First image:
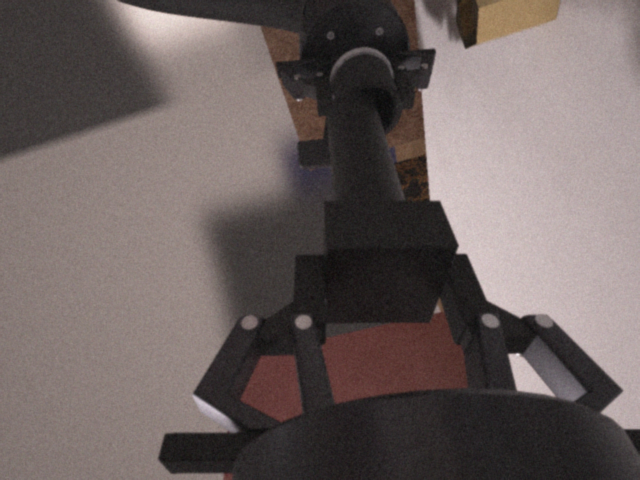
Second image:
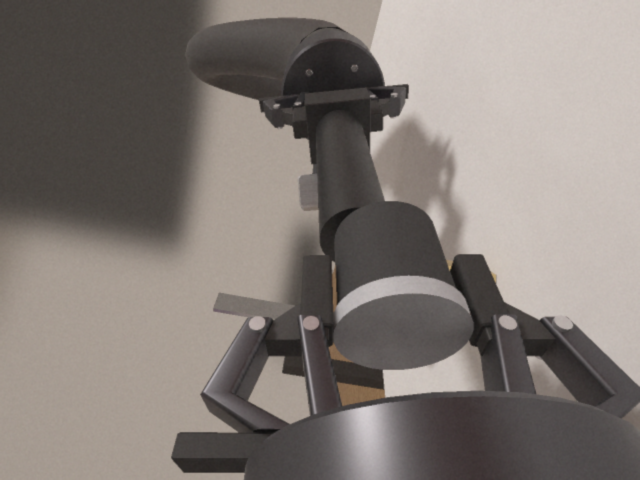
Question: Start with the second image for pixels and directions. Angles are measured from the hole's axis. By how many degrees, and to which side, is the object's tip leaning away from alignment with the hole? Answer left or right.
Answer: 2 degrees, right

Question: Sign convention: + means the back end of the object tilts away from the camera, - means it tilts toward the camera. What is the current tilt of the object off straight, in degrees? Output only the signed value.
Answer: +5

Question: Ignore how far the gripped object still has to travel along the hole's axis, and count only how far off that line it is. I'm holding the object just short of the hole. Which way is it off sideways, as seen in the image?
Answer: Left.

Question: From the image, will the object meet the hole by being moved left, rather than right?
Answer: No

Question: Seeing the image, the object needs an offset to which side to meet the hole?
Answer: The right
